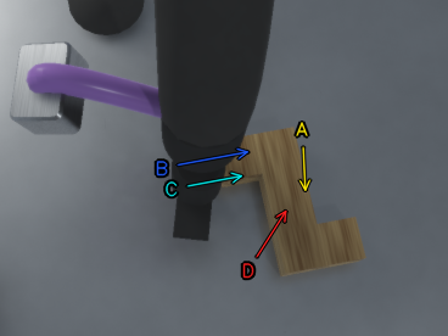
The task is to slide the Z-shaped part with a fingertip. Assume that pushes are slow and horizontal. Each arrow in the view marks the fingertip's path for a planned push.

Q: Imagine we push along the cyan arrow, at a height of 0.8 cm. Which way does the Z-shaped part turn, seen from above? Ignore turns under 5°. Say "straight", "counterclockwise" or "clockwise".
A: clockwise
